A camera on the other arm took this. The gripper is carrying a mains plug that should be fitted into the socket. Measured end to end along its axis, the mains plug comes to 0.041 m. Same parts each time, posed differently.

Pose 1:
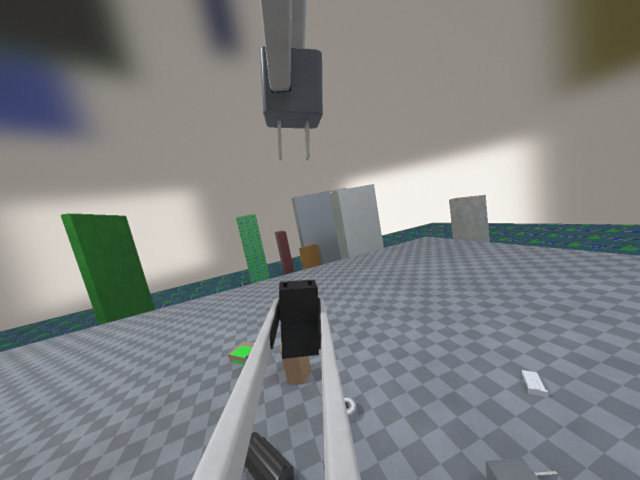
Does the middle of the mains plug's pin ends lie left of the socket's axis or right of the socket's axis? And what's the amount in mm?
0.3 mm right
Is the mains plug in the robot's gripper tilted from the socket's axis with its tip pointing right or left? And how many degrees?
0°
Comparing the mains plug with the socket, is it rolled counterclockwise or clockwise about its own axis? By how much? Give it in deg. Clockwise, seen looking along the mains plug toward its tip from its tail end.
0°
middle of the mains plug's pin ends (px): [294, 159]
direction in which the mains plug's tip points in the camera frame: [0.02, 0.99, 0.15]

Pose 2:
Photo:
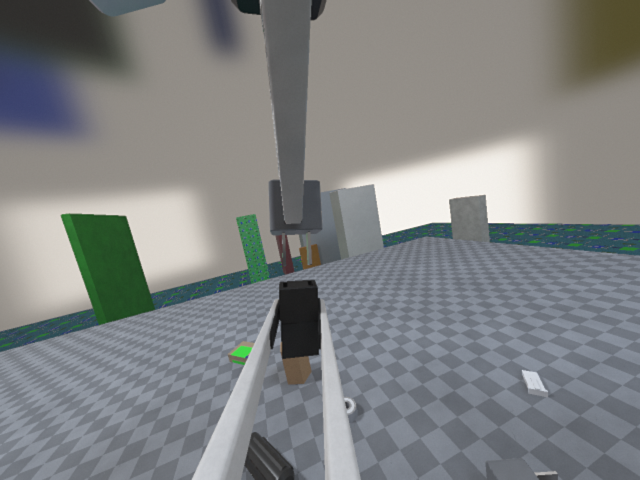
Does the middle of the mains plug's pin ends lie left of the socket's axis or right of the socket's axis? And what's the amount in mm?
0.0 mm
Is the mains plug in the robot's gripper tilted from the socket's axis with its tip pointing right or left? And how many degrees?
0°
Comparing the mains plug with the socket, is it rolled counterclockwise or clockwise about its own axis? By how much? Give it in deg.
2° counterclockwise
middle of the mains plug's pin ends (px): [297, 265]
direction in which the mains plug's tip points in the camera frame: [0.05, 0.99, -0.09]

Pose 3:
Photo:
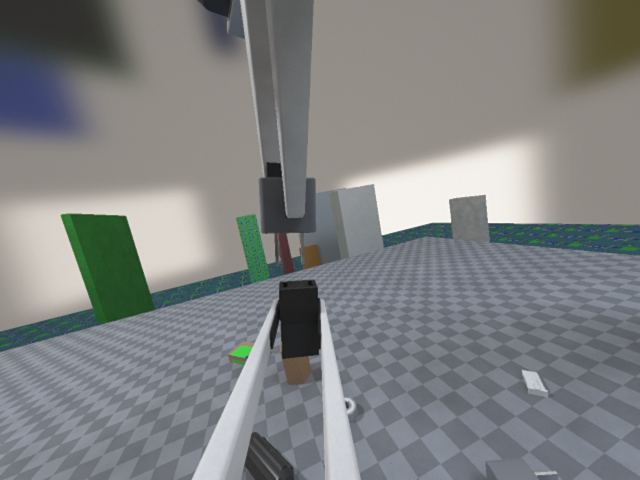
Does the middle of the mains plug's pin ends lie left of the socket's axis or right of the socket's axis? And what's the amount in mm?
3.4 mm left
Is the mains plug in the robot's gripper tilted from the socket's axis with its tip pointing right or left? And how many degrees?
1° left
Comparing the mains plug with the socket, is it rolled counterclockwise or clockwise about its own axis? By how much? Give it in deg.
2° clockwise
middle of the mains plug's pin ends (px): [290, 264]
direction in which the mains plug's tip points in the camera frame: [0.01, 0.99, 0.14]

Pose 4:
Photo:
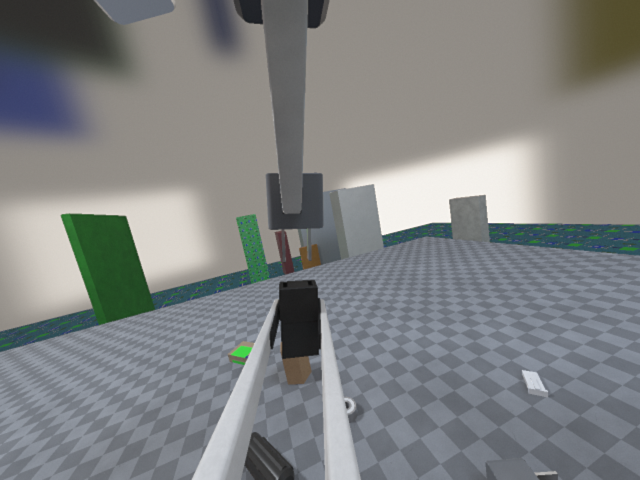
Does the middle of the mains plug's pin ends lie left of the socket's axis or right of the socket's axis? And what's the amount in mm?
0.0 mm
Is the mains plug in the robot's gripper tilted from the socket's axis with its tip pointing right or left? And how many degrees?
0°
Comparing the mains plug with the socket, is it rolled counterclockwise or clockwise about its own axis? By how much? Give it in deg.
0°
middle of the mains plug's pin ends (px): [297, 260]
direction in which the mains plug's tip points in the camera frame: [0.02, 0.99, 0.15]

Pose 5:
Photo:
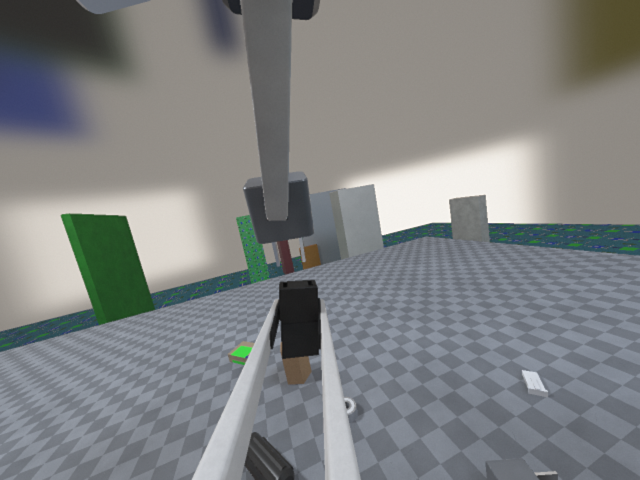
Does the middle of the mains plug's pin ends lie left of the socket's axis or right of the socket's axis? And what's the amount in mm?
2.9 mm left
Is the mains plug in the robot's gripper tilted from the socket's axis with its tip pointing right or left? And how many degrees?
7° right
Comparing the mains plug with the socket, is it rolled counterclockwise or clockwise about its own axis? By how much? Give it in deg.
0°
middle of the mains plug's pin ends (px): [291, 261]
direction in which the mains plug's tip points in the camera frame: [0.11, 0.88, 0.46]
